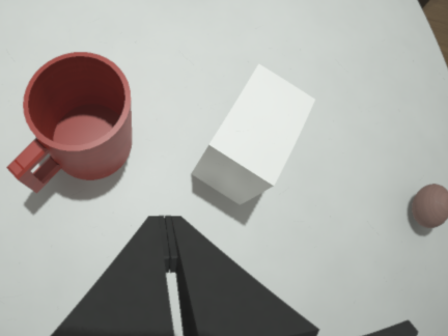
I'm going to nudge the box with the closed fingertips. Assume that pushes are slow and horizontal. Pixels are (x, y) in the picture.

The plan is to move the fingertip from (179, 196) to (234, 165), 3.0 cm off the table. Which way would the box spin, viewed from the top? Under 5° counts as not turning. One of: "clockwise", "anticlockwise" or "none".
anticlockwise
